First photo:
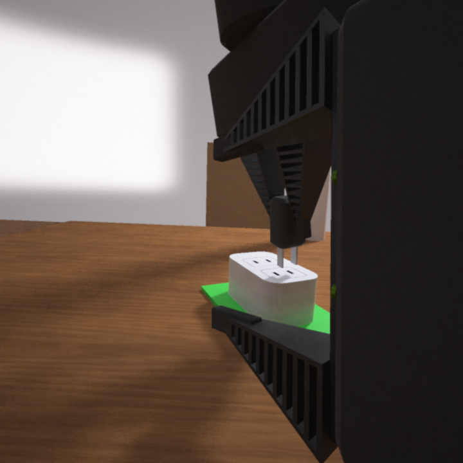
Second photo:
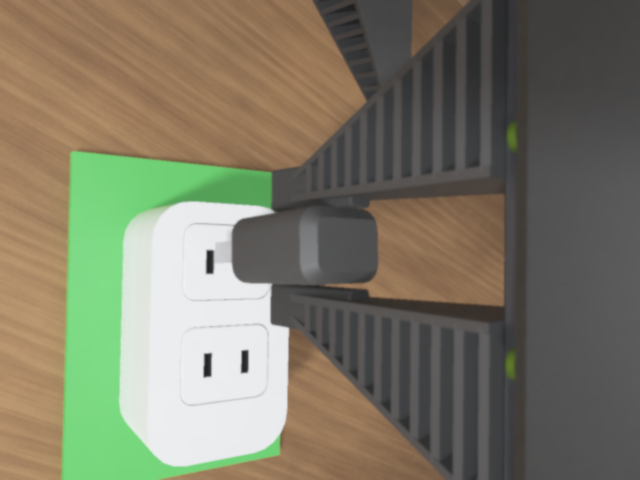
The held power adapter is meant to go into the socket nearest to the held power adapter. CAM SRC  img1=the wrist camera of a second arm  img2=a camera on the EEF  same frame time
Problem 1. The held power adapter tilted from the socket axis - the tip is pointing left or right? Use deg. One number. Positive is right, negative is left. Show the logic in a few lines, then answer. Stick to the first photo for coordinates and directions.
Tip at (287, 265)
30 mm back along its center line: (288, 227)
If it were straight, that would be at (290, 226)
The difference has a component of 2.1 px left
At about 1.39 px/mm, that's 2.1 / 1.39 = 1.5 mm
Its tail end leans asin(1.5 / 30) = 3° that way, so its tip points right
Answer: 3
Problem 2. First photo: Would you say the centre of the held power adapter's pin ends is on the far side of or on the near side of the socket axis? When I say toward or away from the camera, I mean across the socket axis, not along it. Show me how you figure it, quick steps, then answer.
The first photo: tip at (287, 265), socket at (283, 272)
The second photo: tip at (235, 253), socket at (228, 262)
Let g be the gap along the axis, d the offset away from the first photo's camera, and s the offset to the right in the first photo
s ≈ 2.6 mm
In the first photo it looks 6.0 mm out along the axis: 0.95 g + 0.32 d = 6.0
In the second photo it looks -2.9 mm across the axis (down is positive): 0.83 d - 0.55 s = -2.9
Solving: g = 6.9 mm, d = -1.8 mm
Answer: near side
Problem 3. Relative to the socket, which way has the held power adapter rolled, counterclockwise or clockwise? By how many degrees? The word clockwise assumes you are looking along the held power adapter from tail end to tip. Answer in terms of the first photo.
counterclockwise, 1 deg
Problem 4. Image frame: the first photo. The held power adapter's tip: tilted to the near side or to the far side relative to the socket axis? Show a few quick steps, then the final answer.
If it were straight, the held power adapter would be seen about 73° from end-on
It's seen about 68° from end-on
Its tail end leans 73 - 68 = 5° to the near side, so its tip points to the far side
Answer: far side
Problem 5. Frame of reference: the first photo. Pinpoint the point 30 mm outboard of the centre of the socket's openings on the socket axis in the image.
(286, 235)
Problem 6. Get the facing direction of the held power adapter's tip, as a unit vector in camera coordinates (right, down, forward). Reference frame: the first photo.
[0.03, 0.96, 0.26]
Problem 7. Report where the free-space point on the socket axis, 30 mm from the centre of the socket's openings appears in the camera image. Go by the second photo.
(273, 264)
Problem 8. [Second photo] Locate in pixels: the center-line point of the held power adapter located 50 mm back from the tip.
(342, 245)
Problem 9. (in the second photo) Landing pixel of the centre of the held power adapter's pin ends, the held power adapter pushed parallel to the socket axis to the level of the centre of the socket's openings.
(226, 252)
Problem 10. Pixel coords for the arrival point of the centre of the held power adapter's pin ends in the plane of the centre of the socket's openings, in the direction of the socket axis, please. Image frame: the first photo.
(286, 274)
